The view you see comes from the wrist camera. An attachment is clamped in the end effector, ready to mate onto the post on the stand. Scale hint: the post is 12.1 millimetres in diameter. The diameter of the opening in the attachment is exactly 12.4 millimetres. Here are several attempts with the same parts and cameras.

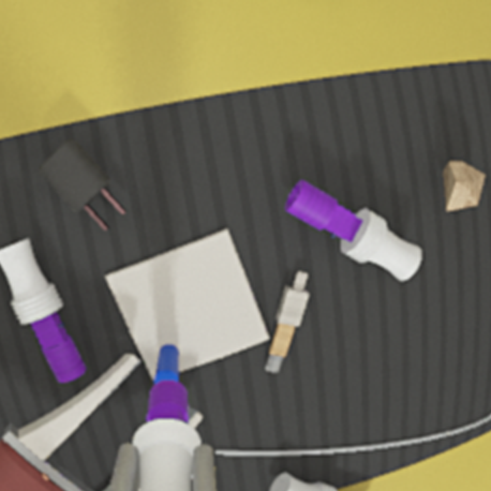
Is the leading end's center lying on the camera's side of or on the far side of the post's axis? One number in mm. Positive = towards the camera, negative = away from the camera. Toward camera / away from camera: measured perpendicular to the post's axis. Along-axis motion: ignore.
-2
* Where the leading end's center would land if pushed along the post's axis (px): (169, 384)

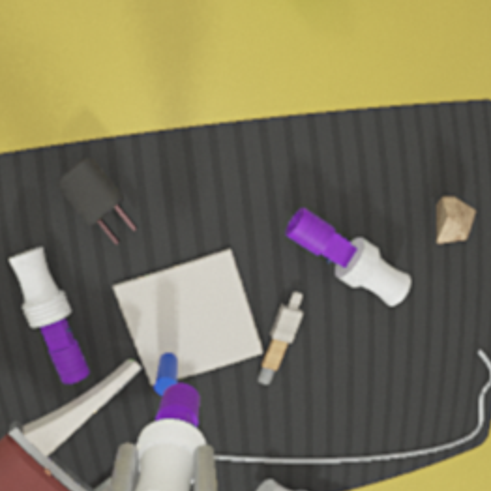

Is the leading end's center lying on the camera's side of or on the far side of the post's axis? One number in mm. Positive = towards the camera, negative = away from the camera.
7
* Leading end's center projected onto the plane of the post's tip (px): (181, 376)
